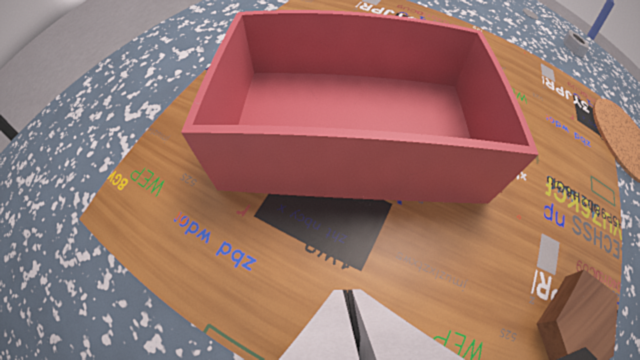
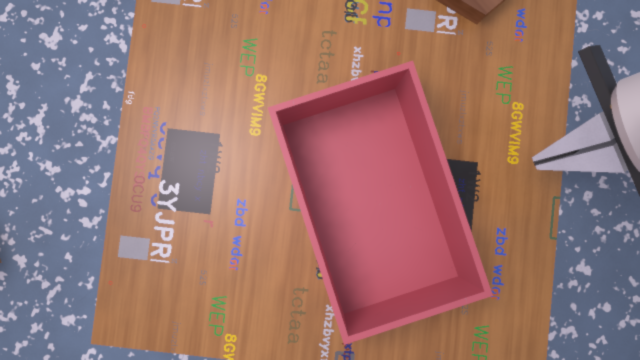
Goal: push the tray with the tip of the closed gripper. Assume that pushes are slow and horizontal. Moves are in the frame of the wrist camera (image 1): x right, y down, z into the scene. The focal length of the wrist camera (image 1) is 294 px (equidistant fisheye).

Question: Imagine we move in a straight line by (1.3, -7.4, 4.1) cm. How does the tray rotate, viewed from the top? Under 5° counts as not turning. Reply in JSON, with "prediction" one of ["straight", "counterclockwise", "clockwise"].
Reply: {"prediction": "straight"}

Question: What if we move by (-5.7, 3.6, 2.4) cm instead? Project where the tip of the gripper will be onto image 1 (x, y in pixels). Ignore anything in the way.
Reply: (213, 348)

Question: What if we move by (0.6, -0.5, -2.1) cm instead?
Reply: (379, 319)
